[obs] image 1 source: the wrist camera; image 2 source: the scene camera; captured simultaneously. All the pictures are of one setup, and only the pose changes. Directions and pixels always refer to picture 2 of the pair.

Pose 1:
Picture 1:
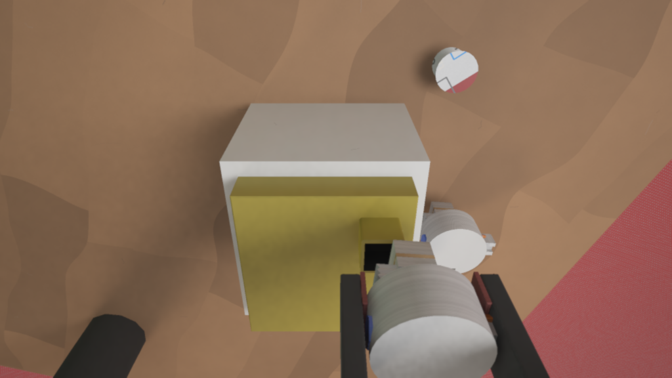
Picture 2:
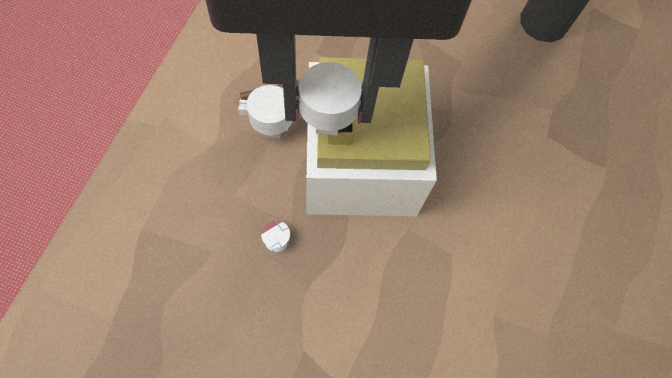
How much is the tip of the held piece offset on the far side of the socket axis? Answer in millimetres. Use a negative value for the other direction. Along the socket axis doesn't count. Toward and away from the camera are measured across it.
-5.4

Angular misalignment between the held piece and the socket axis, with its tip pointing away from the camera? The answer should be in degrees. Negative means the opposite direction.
0

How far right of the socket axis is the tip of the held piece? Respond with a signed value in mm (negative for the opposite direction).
-9.9

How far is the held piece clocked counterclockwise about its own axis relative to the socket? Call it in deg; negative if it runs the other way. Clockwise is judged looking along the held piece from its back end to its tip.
-4

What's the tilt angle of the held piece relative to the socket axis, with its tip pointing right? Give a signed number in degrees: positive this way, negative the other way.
0
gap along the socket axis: 3.3 mm

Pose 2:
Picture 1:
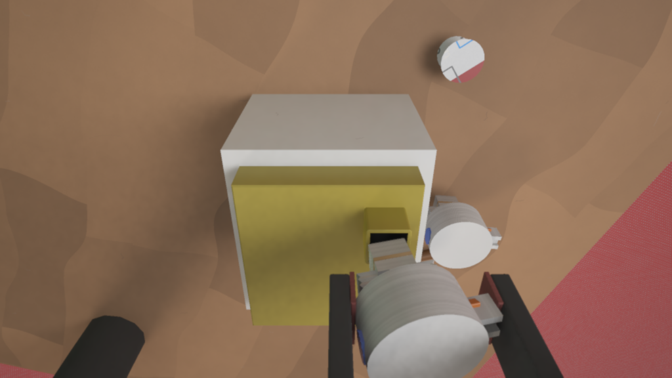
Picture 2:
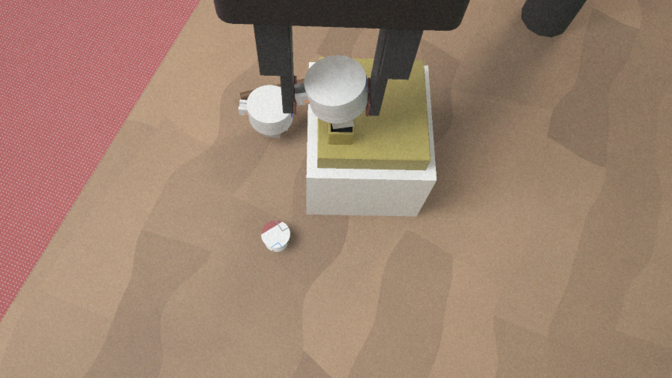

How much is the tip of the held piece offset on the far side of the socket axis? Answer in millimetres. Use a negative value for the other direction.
+2.0

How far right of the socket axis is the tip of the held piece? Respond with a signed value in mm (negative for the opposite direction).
+0.5

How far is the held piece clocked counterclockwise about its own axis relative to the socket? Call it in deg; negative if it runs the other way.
+5

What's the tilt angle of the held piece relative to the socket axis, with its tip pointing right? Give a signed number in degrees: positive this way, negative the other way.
+9
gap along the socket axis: 2.0 mm

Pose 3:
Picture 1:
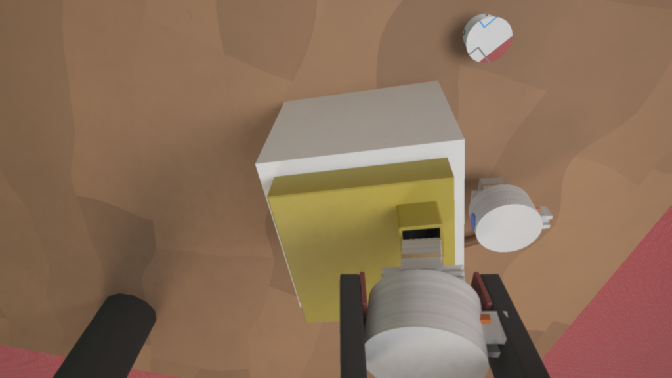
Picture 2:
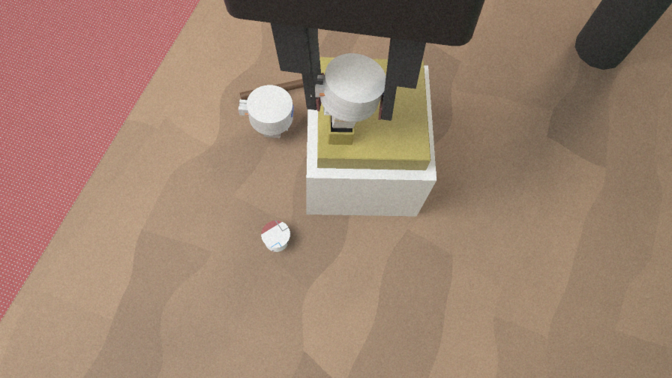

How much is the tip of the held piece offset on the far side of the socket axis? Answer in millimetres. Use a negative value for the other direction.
0.0

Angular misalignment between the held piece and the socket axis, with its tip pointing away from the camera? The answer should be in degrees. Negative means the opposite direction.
-4

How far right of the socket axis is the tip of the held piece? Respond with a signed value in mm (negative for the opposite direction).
0.0

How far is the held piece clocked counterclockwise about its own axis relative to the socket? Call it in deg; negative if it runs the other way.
+4

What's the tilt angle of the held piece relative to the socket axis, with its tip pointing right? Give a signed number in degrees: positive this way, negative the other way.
-6
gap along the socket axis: 5.1 mm

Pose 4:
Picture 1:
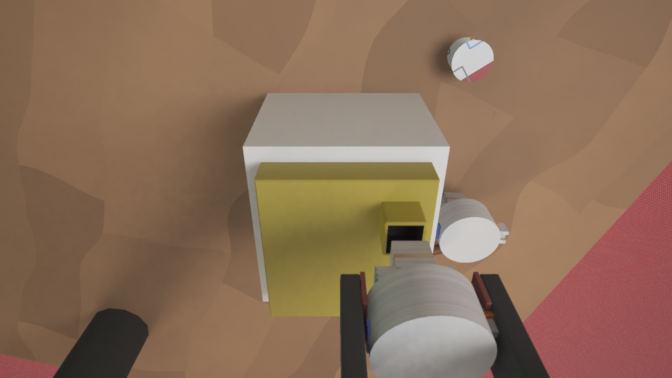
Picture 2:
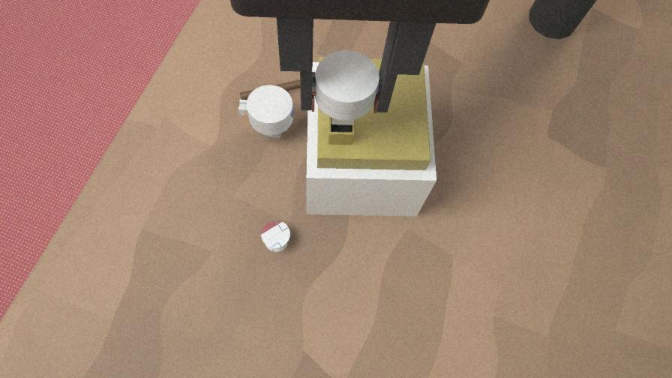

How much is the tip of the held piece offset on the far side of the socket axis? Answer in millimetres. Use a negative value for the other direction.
0.0

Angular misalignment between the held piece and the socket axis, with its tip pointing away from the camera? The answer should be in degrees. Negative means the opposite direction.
0

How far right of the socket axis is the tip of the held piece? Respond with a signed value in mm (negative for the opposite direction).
0.0

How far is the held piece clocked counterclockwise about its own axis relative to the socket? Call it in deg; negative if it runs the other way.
0

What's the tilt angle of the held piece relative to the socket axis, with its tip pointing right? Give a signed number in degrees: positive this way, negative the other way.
0
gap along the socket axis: 9.9 mm
